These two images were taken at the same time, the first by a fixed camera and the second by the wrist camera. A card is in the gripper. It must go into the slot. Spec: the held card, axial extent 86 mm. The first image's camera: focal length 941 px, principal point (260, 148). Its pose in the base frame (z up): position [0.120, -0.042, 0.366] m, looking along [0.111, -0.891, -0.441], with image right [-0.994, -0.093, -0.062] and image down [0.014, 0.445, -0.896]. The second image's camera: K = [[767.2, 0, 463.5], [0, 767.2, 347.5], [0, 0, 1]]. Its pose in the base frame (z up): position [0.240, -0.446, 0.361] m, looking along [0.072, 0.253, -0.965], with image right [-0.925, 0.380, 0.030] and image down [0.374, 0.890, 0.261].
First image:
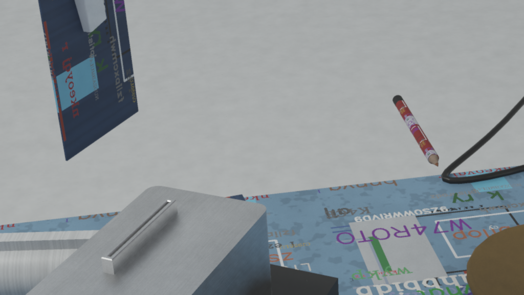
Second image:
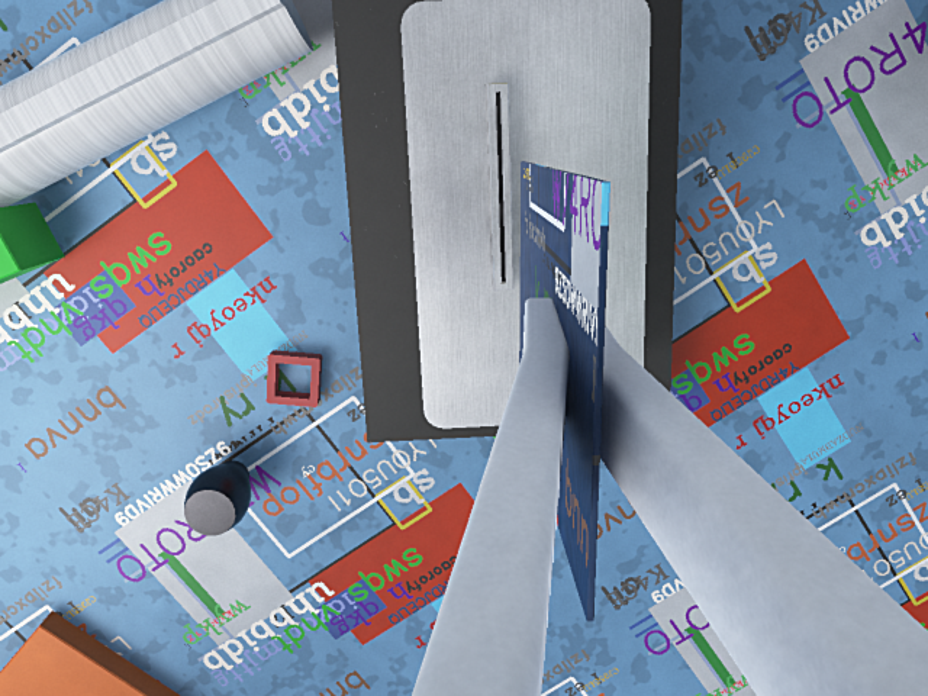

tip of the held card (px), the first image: (103, 135)
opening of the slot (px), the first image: (140, 227)
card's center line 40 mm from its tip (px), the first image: (91, 50)
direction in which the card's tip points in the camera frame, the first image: [0.06, 0.90, 0.44]
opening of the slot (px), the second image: (501, 190)
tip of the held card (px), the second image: (521, 285)
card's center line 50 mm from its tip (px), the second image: (553, 341)
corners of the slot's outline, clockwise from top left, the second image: (496, 95), (500, 95), (505, 279), (501, 279)
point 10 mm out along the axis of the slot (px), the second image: (503, 192)
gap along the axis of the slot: 57.4 mm
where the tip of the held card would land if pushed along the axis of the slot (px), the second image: (501, 249)
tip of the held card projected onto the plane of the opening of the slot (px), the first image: (120, 245)
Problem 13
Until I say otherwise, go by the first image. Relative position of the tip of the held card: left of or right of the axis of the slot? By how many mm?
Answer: left, 10.5 mm
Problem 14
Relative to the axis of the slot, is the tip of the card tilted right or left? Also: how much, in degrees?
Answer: 0°
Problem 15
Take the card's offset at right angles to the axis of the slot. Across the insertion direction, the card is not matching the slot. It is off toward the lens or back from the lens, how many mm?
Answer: Toward the lens, 13.8 mm.
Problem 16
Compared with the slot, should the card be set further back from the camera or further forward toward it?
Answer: Further back
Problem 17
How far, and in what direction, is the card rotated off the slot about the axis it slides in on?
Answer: 2 degrees clockwise
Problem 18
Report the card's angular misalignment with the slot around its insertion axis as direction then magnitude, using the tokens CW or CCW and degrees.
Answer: CW 2
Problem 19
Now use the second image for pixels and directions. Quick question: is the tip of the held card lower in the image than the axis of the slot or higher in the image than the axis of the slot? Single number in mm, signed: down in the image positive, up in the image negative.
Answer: 17.4
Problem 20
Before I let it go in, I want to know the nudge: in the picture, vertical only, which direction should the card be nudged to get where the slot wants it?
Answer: Up
